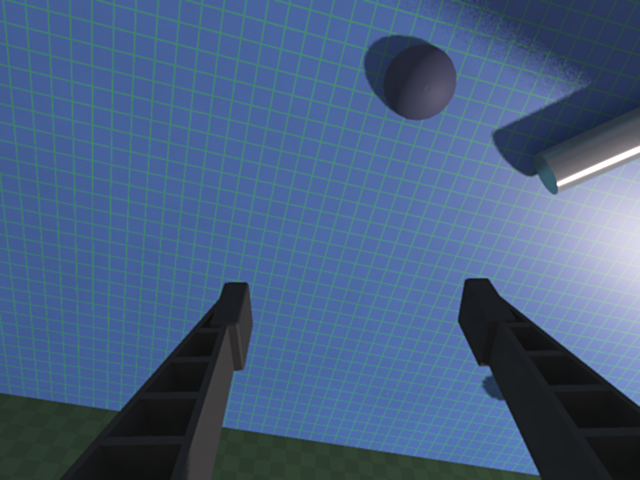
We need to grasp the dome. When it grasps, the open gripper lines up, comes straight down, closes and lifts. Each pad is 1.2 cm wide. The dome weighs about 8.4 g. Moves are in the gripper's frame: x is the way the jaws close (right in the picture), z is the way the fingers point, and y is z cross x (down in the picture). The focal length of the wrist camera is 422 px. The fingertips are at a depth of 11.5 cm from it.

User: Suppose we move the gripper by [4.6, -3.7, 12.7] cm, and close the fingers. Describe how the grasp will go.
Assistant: It slips out of the fingers as they lift.

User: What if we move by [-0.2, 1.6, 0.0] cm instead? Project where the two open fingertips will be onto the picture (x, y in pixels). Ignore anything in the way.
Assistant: [248, 349] and [444, 346]

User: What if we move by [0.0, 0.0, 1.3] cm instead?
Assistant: [257, 277] and [446, 274]
